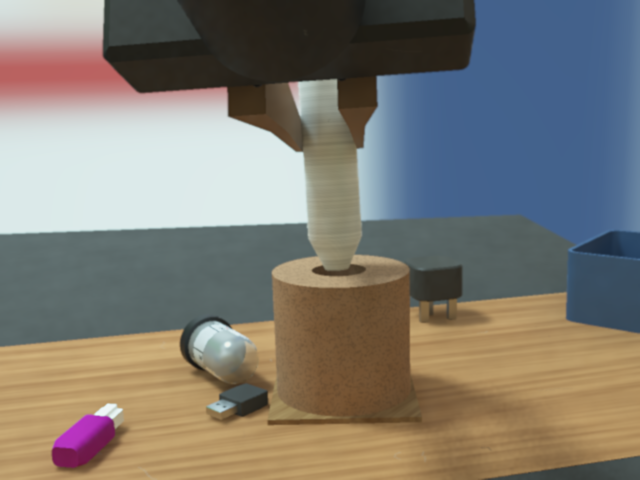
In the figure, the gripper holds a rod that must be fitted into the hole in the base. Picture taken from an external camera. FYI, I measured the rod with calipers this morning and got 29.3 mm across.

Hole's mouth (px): (338, 269)
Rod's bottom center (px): (337, 268)
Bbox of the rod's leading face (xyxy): [325, 266, 348, 270]
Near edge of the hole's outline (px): (339, 276)
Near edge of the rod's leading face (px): (337, 270)
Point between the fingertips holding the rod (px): (329, 136)
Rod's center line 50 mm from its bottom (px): (331, 177)
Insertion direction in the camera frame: [0.03, 0.98, 0.20]
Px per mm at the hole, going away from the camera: 0.4
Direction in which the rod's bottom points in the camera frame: [0.06, 0.99, 0.12]
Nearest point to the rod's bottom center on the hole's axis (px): (338, 268)
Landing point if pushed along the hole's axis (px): (337, 269)
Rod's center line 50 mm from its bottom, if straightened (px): (334, 178)
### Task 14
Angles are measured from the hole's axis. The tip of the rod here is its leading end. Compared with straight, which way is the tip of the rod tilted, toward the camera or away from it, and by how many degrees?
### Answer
Toward the camera, 4°
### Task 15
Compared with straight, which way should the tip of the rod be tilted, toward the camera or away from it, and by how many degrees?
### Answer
Away from the camera, 4°
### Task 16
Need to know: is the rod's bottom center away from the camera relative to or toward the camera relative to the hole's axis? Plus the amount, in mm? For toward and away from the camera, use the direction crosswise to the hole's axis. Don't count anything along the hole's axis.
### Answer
Can't tell exactly from this view: probably between 9.0 mm toward and 1.0 mm away. I'd look again from closer, or from another side.
